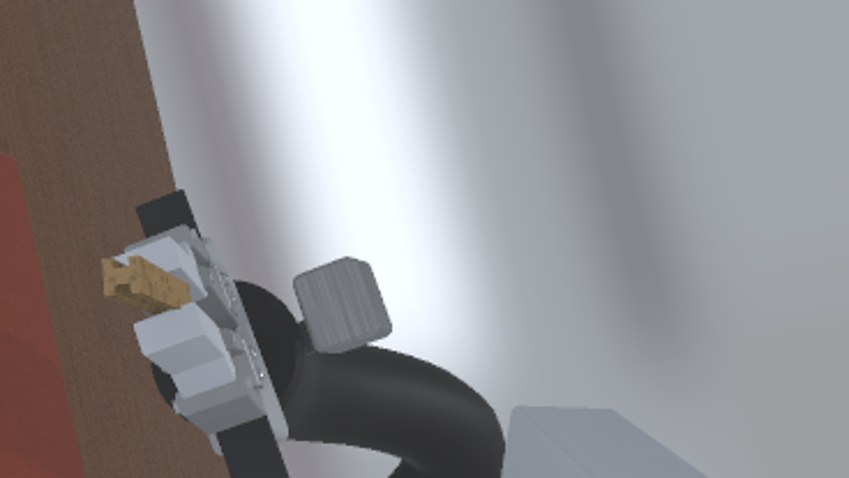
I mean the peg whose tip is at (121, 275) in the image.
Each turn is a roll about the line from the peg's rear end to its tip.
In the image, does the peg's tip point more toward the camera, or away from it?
toward
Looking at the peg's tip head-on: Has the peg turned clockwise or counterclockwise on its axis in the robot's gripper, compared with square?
clockwise
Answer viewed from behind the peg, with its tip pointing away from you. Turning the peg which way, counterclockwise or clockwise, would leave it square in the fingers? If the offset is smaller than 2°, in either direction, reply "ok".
clockwise
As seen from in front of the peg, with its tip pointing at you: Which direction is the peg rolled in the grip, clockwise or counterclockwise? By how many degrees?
15° clockwise
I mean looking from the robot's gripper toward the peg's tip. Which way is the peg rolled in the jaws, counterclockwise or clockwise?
counterclockwise
